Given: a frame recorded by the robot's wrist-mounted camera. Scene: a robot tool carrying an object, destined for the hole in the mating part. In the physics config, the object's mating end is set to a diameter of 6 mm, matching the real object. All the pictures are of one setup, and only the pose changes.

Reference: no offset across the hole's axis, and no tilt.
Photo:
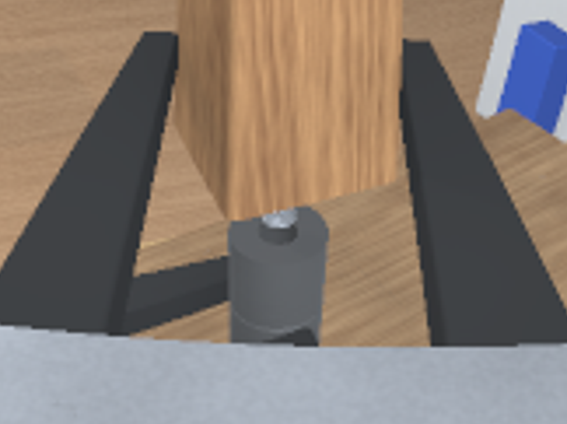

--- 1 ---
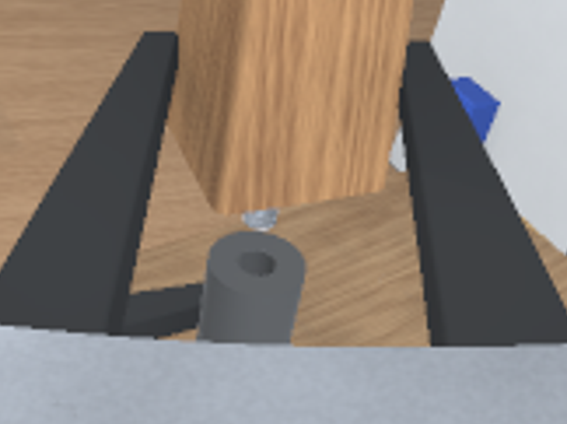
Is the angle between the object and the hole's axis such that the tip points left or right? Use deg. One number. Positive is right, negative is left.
1
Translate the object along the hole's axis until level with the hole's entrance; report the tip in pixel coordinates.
(252, 257)
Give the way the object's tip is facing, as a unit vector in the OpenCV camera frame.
[-0.11, 0.91, 0.41]
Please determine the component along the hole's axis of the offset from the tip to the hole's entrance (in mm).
8.7

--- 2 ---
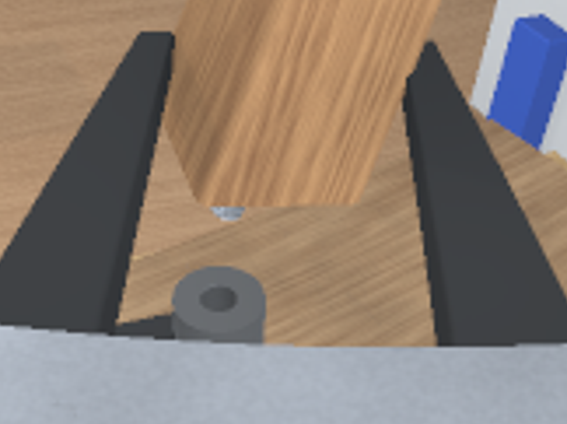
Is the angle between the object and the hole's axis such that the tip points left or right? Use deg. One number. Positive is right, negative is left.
-18
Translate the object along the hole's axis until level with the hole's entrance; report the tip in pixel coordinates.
(226, 298)
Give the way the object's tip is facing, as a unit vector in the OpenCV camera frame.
[-0.31, 0.85, 0.43]
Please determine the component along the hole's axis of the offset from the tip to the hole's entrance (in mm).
22.6

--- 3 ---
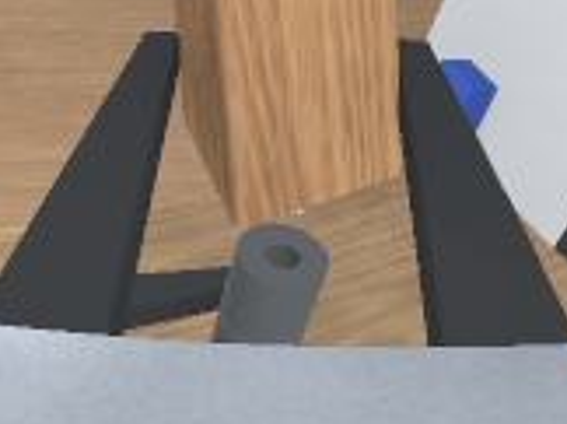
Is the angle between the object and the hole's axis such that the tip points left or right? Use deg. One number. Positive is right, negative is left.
13
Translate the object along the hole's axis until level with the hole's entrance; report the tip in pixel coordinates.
(278, 250)
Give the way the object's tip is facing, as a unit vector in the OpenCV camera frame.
[0.08, 0.82, 0.56]
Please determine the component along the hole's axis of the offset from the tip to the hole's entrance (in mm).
12.2

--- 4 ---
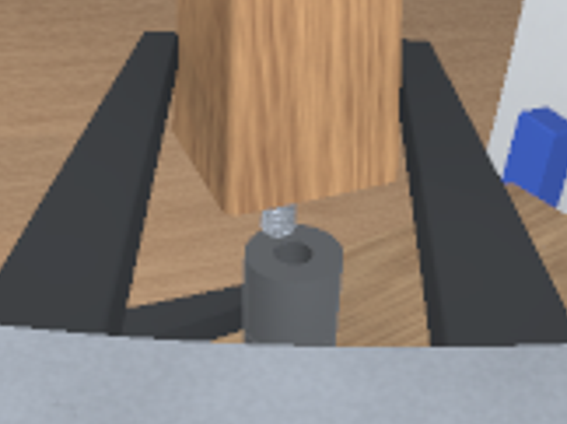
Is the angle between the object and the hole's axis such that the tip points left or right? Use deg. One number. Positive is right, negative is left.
0
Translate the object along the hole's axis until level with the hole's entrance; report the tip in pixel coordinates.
(276, 261)
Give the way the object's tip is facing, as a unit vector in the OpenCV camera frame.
[-0.01, 0.94, 0.34]
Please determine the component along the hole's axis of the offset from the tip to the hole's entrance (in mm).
7.5
